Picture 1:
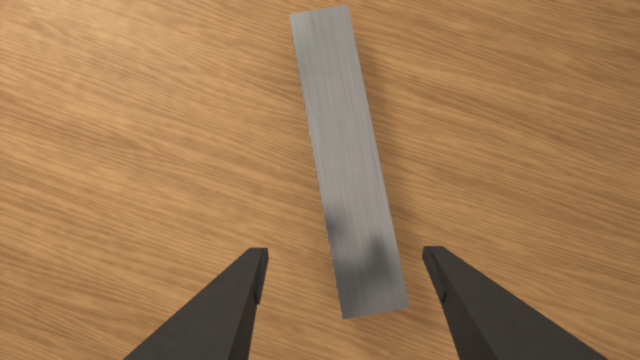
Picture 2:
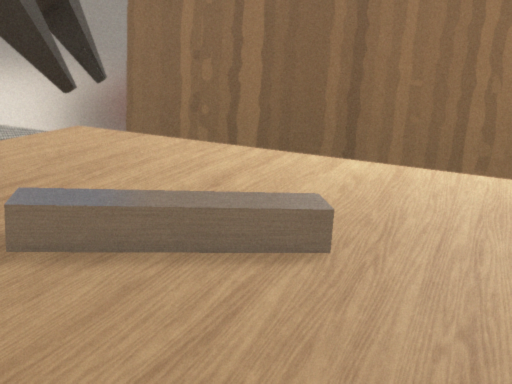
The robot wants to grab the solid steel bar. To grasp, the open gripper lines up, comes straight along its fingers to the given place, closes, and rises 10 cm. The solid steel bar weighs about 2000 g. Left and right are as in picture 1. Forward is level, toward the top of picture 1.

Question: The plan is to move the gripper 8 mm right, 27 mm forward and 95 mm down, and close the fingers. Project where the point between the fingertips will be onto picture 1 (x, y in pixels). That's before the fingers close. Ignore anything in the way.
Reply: (346, 203)

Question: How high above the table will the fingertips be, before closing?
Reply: 5 mm

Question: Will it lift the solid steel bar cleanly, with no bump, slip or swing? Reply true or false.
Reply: false
